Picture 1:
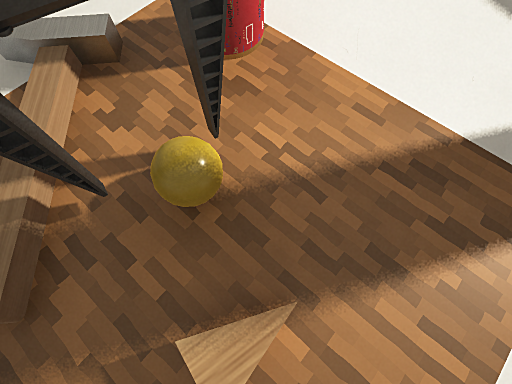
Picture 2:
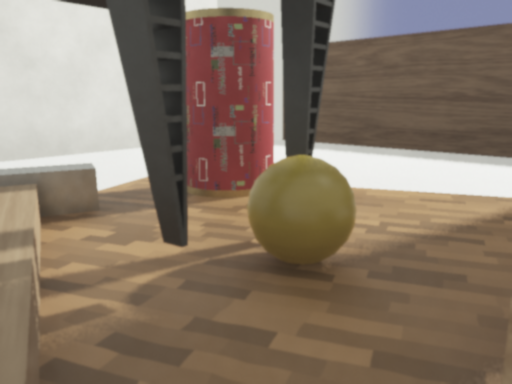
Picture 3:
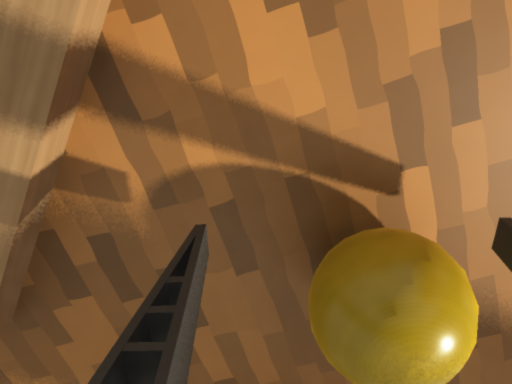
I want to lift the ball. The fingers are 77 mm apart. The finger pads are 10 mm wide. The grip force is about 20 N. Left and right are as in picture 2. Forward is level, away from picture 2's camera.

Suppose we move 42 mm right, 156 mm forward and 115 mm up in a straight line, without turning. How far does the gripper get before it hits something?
All the way
